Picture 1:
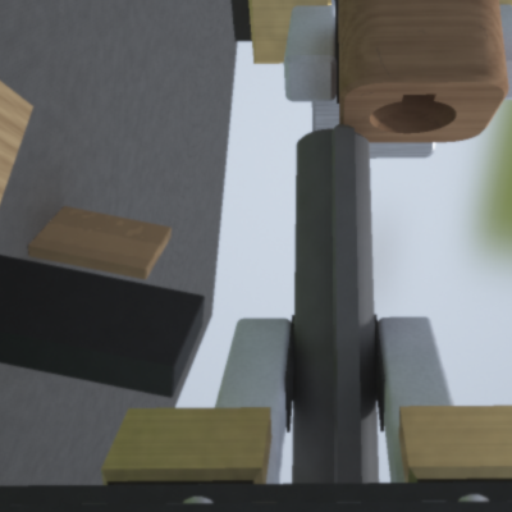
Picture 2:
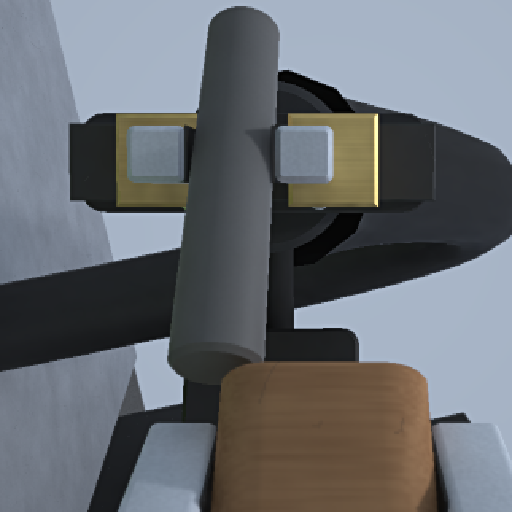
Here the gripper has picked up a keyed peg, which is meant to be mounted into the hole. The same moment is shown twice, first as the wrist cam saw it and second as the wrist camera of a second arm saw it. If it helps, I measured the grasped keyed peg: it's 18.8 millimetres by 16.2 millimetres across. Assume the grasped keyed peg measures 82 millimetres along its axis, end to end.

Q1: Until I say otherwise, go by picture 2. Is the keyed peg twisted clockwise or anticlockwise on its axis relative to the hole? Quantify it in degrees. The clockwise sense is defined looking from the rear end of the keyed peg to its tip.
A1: Clockwise, 13°

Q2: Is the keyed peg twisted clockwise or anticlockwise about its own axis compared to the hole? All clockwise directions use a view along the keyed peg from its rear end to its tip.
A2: Clockwise

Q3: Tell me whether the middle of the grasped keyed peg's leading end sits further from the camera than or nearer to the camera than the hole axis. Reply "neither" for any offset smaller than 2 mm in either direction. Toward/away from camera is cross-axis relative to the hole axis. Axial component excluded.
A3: Nearer

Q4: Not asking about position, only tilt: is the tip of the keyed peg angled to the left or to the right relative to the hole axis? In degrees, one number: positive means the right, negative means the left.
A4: 0
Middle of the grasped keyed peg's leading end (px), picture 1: (332, 140)
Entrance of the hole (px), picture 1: (412, 117)
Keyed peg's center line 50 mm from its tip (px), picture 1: (334, 379)
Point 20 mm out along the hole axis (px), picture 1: (417, 208)
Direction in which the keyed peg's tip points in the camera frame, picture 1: [-0.01, -0.94, 0.33]
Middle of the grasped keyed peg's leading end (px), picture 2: (215, 368)
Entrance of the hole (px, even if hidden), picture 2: (318, 398)
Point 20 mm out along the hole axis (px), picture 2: (318, 295)
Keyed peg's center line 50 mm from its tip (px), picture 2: (234, 140)
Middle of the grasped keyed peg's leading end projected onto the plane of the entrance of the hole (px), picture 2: (213, 384)
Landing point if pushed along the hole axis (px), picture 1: (332, 129)

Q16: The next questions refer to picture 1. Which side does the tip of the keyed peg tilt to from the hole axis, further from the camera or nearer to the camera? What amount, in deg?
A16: 0°

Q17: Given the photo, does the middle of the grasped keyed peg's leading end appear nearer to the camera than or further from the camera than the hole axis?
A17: Further

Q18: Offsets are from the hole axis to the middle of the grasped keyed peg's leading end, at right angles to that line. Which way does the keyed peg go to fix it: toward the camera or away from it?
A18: Toward the camera, 4.9 mm.
